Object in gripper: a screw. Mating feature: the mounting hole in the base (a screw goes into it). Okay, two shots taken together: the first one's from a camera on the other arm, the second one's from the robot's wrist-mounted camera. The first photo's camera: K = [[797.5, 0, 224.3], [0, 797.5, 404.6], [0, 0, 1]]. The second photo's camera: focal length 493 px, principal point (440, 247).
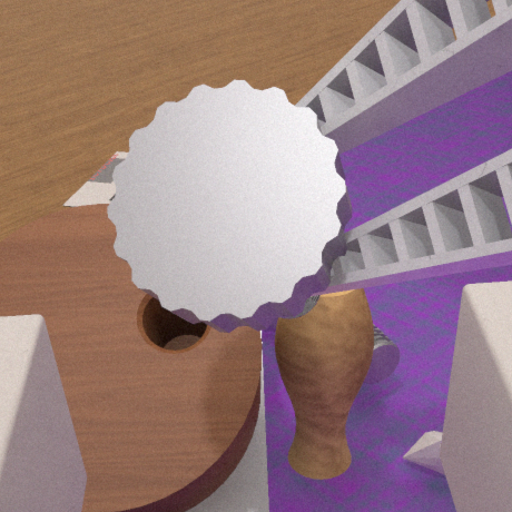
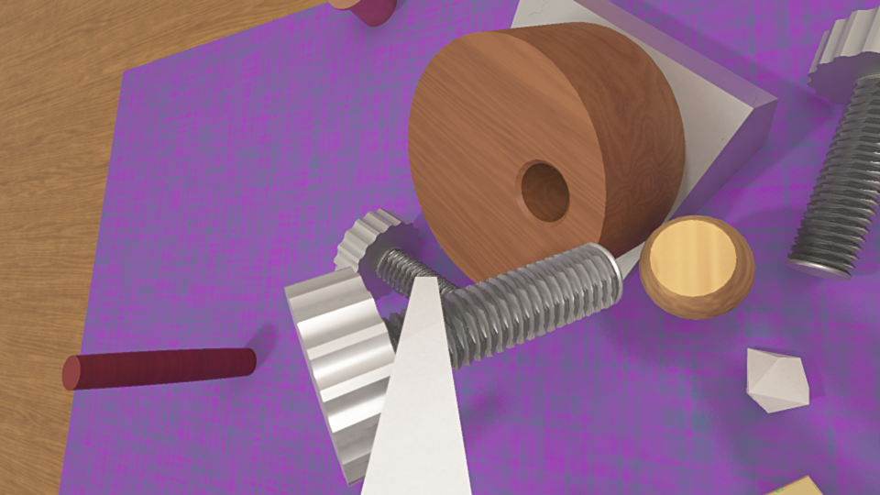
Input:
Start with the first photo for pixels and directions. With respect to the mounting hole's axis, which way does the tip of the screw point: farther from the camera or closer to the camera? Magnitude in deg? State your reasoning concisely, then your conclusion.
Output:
Tip at (290, 287)
50 mm back along its center line: (257, 245)
If it were straight, that would be at (299, 207)
The difference has a component of 30.6 px closer to the camera
At about 3.85 px/mm, that's 30.6 / 3.85 = 7.9 mm
Its tail end leans asin(7.9 / 50) = 9° that way, so its tip points farther from the camera
Answer: farther, 9°

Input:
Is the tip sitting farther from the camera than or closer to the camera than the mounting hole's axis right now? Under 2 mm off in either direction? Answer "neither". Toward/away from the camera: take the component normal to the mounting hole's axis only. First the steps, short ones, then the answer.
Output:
The first photo: tip at (290, 287), mounting hole at (174, 317)
The second photo: tip at (600, 273), mounting hole at (541, 194)
Let g be the gap along the axis, d the offset away from the first photo's camera, and s the offset to the right in the first photo
s ≈ 36.1 mm
In the first photo it looks -0.6 mm out along the axis: 0.36 g + 0.92 d - 0.19 s = -0.6
In the second photo it looks -7.5 mm out along the axis: 0.68 g - 0.59 d - 0.44 s = -7.5
Solving: g = 13.6 mm, d = 1.5 mm
Answer: neither

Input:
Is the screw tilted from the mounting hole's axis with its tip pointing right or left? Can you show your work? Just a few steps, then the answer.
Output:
Tip at (290, 287)
50 mm back along its center line: (257, 245)
If it were straight, that would be at (299, 207)
The difference has a component of 44.8 px left
At about 4.19 px/mm, that's 44.8 / 4.19 = 10.7 mm
Its tail end leans asin(10.7 / 50) = 12° that way, so its tip points right
Answer: right

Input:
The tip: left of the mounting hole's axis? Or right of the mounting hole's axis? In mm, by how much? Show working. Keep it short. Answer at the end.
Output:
Tip at (290, 287), mounting hole at (174, 317)
Gap along the axis ≈ 13.3 mm
Pushed straight in, it lands at (288, 303)
Its miss has a component of 114.3 px right
Scale that way ≈ 3.17 px/mm
Offset = 114.3 / 3.17 = 36.1 mm
Answer: right, 36.1 mm

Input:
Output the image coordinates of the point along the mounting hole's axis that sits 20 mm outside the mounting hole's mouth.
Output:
(168, 293)

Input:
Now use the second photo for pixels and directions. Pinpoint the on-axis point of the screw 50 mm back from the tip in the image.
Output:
(448, 332)

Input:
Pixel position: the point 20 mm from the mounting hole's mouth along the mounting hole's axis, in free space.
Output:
(500, 210)

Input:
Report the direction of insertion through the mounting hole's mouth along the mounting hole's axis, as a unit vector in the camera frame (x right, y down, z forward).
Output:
[0.76, -0.32, 0.56]

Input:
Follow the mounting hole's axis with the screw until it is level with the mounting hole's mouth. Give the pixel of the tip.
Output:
(626, 258)

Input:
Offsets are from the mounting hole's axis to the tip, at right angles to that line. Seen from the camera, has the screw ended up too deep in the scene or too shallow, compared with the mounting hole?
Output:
Too shallow

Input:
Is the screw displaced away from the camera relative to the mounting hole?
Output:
No
